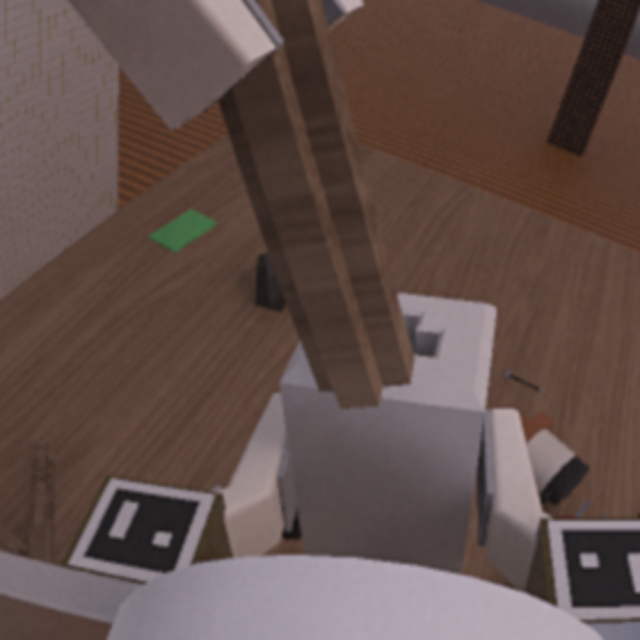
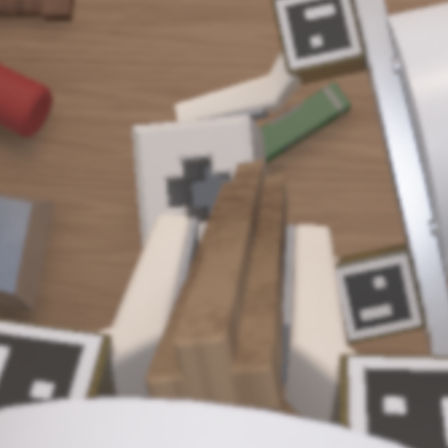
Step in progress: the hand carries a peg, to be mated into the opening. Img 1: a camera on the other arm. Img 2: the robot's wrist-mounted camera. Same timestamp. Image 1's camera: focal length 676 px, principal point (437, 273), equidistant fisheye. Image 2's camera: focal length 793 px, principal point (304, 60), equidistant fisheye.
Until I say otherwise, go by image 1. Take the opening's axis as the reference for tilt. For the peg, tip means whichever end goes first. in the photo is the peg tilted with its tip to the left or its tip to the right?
right
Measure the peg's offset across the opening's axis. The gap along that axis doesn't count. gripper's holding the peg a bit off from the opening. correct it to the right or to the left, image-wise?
to the right
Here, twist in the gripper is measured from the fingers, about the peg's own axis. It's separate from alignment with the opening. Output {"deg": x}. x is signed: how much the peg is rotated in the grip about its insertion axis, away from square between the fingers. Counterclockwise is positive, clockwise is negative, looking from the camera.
{"deg": 13}
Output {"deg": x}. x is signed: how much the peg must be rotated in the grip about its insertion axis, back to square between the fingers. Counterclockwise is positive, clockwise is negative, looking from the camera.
{"deg": -13}
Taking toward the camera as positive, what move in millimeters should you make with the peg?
-10.6 mm
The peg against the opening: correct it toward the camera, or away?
away
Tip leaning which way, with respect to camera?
Toward the camera.
